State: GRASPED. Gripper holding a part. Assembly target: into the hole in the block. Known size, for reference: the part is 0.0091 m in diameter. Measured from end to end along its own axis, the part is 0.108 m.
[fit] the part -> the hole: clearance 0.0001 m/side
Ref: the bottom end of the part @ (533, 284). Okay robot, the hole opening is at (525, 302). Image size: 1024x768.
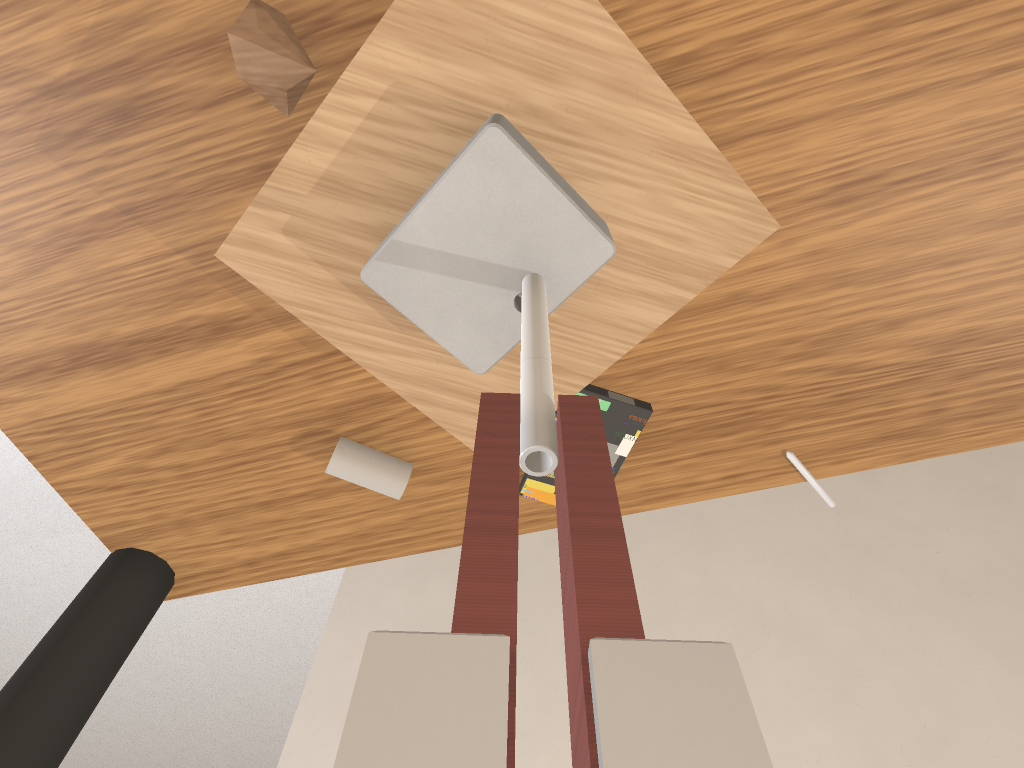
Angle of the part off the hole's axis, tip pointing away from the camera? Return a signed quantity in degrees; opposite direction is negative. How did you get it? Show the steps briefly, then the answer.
If it were straight, the part would be seen about 21° from end-on
It's seen about 22° from end-on
Its back end leans 22 - 21 = 1° further from the camera, so its tip points nearer to the camera
Answer: -1

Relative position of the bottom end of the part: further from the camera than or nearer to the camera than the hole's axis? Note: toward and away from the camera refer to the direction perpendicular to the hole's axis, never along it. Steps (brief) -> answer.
Tip at (533, 284), hole at (525, 302)
Gap along the axis ≈ 0.2 mm
Pushed straight in, it lands at (533, 284)
Its miss has a component of 18.5 px nearer to the camera
Scale that way ≈ 2.4 px/mm
Offset = 18.5 / 2.4 = 7.7 mm
Answer: nearer

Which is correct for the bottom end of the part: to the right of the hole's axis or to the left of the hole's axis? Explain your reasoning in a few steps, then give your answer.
Tip at (533, 284), hole at (525, 302)
Gap along the axis ≈ 0.2 mm
Pushed straight in, it lands at (533, 284)
Its miss has a component of 8.2 px to the right
Scale that way ≈ 2.56 px/mm
Offset = 8.2 / 2.56 = 3.2 mm
Answer: right
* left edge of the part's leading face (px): (521, 284)
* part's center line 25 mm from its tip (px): (534, 311)
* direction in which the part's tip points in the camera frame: [0.02, -0.52, 0.85]
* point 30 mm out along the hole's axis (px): (525, 336)
